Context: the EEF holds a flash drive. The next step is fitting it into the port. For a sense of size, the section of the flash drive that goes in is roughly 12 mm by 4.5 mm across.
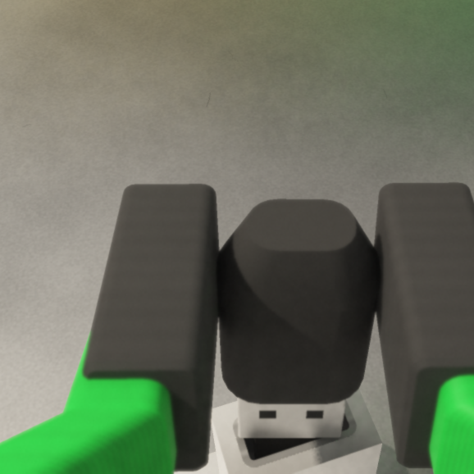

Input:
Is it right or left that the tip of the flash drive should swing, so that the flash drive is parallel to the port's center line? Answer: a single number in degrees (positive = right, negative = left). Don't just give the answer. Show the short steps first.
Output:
Tip at [289, 421]
30 mm back along its center line: [299, 261]
If it were straight, that would be at [290, 278]
The difference has a component of 9.0 px right
At about 10.85 px/mm, that's 9.0 / 10.85 = 0.8 mm
Its tail end leans asin(0.8 / 30) = 2° that way, so its tip points left
Answer: 2

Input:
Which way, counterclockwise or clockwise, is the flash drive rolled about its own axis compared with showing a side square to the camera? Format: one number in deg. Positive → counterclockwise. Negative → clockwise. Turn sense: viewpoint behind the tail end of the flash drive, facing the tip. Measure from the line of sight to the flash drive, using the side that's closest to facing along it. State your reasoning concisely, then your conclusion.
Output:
Across its tip, its midline runs from [238, 421] to [339, 421]
Square to the camera, that would run from [239, 417] to [339, 424]
So it's rolled about 4° counterclockwise
Answer: 4

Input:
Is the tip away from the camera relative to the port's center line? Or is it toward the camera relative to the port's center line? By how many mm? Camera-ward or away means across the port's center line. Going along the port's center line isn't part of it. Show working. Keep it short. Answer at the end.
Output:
Tip at [289, 421], port at [294, 426]
Gap along the axis ≈ 0.4 mm
Pushed straight in, it lands at [289, 422]
Its miss has a component of 3.3 px away from the camera
Scale that way ≈ 7.97 px/mm
Offset = 3.3 / 7.97 = 0.4 mm
Answer: 0.4 mm away

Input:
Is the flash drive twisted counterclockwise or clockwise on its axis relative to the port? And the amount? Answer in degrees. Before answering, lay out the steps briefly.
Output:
Across its tip, its midline runs from [238, 421] to [339, 421]
Matched to the port, that would run from [240, 435] to [336, 407]
So it's rolled about 18° clockwise
Answer: 18° clockwise

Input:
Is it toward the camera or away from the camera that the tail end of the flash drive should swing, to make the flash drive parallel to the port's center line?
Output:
toward
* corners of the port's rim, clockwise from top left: [238, 423], [335, 392], [350, 428], [250, 461]
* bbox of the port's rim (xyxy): [238, 392, 350, 461]
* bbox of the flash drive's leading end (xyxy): [238, 403, 340, 438]
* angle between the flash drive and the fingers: 81°
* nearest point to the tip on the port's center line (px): [294, 424]
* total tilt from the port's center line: 4°
